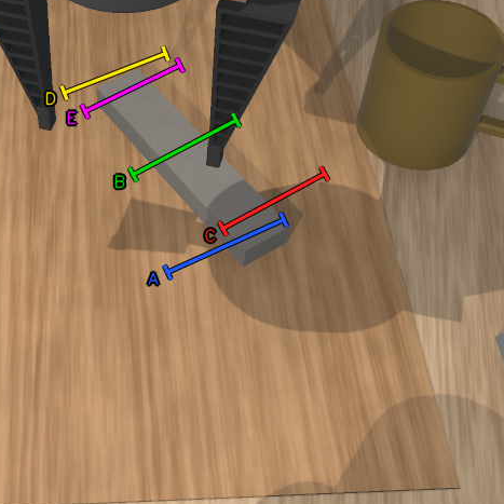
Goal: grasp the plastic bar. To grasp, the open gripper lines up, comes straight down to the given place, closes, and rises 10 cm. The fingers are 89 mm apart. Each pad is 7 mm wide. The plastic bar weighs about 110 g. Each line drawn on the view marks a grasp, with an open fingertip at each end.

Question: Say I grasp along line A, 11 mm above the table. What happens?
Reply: It's held firmly, and lifts cleanly.
